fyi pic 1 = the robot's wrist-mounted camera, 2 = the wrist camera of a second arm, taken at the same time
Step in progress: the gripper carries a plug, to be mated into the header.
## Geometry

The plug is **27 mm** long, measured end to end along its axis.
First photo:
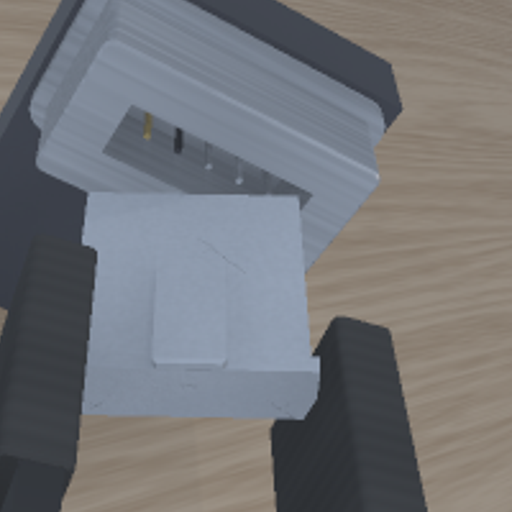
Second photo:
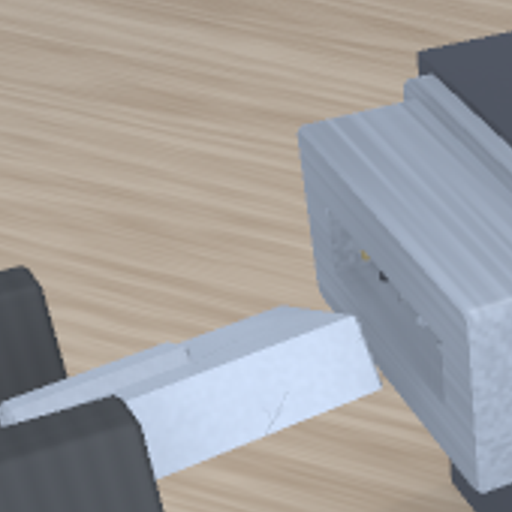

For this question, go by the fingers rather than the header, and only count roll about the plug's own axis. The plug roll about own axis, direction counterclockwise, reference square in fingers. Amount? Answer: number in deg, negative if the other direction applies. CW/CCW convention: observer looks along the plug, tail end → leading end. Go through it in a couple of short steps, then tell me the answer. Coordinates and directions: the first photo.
Across its leading end, its midline runs from [89, 212] to [296, 216]
Square in the fingers, that would run from [93, 187] to [288, 241]
So it's rolled about 19° counterclockwise
Answer: 19
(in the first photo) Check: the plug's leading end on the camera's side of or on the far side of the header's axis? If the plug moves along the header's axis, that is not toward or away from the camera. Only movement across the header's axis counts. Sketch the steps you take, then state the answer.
The first photo: leading end at [192, 214], header at [208, 173]
The second photo: leading end at [331, 343], header at [384, 304]
Let g be the gap along the axis, d the offset away from the first photo's camera, and s the offset to the right in the first photo
s ≈ -1.9 mm
In the first photo it looks 4.7 mm out along the axis: 0.56 g + 0.83 d + 0.01 s = 4.7
In the second photo it looks 5.6 mm out along the axis: 0.96 g + 0.03 d - 0.29 s = 5.6
Solving: g = 5.2 mm, d = 2.2 mm
Answer: far side
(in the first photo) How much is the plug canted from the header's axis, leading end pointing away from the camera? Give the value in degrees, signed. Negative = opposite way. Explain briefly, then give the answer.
If it were straight, the plug would be seen about 36° from end-on
It's seen about 40° from end-on
Its tail end leans 40 - 36 = 4° away from the camera, so its leading end points towards the camera
Answer: -4
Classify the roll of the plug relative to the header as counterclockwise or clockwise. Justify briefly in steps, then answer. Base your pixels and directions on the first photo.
Across its leading end, its midline runs from [89, 212] to [296, 216]
Matched to the header, that would run from [100, 173] to [279, 253]
So it's rolled about 29° counterclockwise
Answer: counterclockwise
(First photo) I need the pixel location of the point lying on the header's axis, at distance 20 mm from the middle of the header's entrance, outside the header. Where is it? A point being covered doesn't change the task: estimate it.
[210, 280]
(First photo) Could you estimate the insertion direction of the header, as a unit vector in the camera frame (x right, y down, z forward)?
[0.01, -0.64, 0.77]
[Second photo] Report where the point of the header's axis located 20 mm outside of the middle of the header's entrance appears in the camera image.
[164, 369]
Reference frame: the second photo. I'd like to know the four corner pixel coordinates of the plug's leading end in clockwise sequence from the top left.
[284, 304], [357, 314], [384, 387], [309, 368]
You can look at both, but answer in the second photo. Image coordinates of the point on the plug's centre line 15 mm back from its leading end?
[170, 405]
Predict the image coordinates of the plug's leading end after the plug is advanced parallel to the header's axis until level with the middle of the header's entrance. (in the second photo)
[384, 327]
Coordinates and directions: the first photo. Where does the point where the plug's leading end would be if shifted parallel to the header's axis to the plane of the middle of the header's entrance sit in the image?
[193, 189]
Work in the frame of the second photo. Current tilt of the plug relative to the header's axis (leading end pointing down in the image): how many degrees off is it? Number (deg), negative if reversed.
-4
